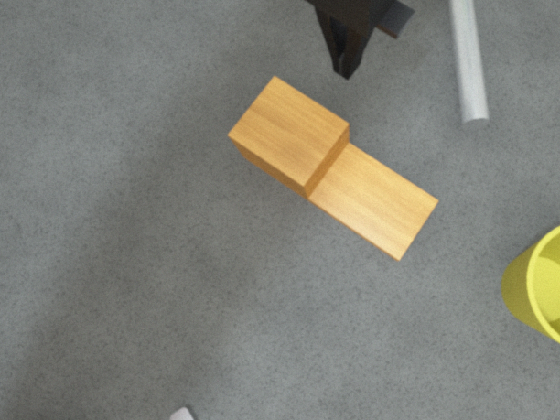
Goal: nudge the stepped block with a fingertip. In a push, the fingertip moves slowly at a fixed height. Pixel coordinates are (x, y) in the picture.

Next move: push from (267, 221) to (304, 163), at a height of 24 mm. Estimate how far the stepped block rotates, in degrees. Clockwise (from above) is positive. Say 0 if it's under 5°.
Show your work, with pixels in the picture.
In the picture, it goes mostly up.
The center of mass is at (311, 155).
The push's line passes through the center of mass.
Pushing up, through the center of mass, slides it with almost no turn.
Answer: 0
